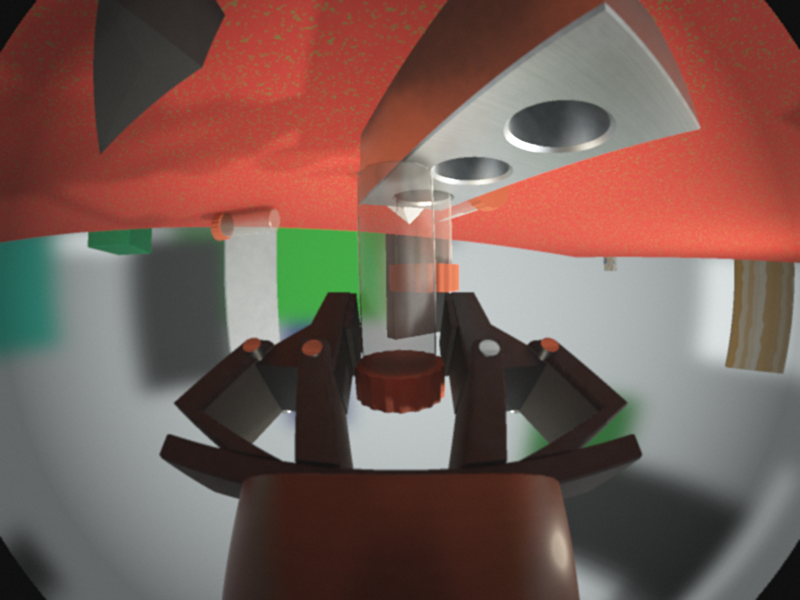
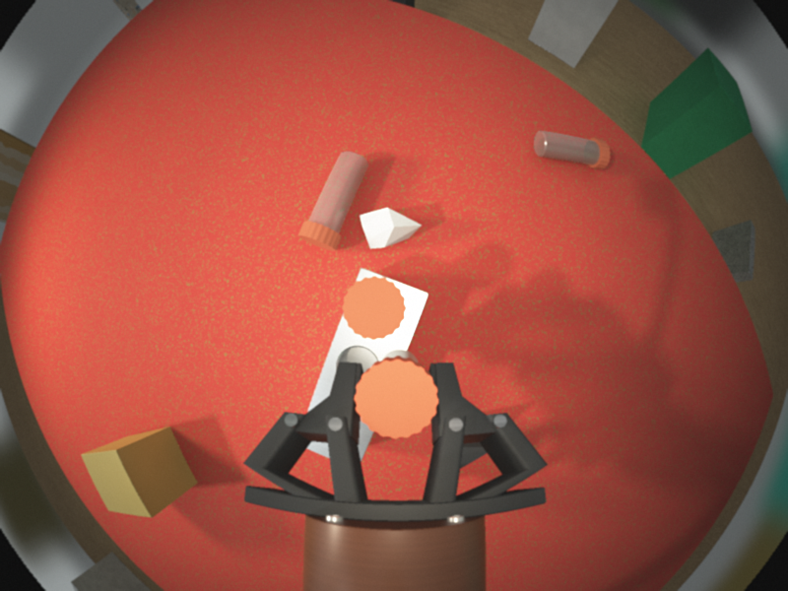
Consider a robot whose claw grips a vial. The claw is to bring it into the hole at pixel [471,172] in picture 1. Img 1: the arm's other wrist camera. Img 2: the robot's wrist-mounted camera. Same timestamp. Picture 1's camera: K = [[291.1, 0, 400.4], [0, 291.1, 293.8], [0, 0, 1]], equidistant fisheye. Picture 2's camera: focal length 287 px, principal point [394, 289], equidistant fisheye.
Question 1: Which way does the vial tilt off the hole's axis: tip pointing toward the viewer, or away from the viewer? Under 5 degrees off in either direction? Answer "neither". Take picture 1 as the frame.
neither

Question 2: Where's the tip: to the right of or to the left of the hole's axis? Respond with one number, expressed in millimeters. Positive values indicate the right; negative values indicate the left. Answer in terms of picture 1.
-22.4

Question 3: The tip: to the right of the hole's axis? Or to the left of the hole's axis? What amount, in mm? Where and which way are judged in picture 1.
22.4 mm left

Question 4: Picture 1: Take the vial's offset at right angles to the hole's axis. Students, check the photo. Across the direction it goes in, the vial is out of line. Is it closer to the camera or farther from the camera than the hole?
Closer

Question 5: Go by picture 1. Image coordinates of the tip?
[394, 172]

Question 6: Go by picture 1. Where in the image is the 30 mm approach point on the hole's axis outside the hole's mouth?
[475, 273]

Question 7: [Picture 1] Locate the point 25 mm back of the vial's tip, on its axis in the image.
[396, 257]

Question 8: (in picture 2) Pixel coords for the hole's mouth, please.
[357, 367]

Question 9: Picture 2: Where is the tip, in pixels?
[399, 368]

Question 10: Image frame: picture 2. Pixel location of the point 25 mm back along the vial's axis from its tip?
[398, 377]

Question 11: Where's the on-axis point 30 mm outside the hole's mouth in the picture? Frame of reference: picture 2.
[348, 379]

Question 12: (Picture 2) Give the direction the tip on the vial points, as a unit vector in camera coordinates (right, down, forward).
[0.03, 0.11, 0.99]

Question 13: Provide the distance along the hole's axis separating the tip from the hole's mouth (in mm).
0.4

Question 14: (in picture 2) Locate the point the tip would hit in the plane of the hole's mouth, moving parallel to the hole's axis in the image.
[399, 368]

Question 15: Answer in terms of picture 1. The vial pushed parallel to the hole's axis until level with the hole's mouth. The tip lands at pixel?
[394, 170]

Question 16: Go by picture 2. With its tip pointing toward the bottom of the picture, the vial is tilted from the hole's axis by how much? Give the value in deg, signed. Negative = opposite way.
1.4
